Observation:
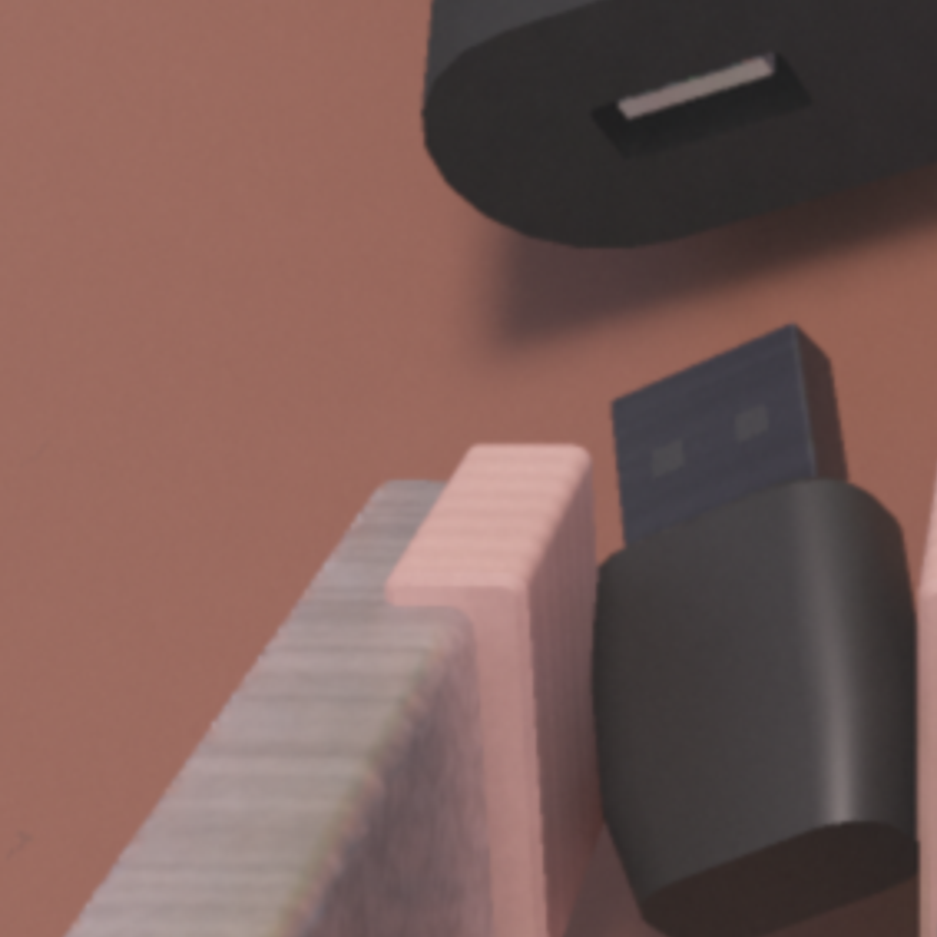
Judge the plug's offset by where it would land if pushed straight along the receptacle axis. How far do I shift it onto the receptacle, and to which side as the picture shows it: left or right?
1.3 mm to the left
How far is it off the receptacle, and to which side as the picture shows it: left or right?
1.3 mm to the right
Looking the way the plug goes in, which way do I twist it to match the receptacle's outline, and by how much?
Clockwise, 4°
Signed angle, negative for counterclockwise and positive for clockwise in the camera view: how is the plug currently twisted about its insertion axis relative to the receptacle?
-4°
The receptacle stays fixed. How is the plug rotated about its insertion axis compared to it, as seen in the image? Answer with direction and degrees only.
counterclockwise 4 degrees
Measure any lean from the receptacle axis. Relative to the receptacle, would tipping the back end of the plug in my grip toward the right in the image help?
No
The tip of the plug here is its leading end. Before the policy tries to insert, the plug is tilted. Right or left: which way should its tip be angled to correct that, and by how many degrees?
Right, 6 degrees
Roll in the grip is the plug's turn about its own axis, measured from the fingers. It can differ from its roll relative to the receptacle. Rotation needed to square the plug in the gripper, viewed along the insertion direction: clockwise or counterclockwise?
Clockwise
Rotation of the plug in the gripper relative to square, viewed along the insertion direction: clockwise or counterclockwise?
Counterclockwise
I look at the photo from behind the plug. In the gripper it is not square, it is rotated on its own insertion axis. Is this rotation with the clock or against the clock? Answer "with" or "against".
against
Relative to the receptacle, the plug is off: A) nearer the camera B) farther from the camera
B
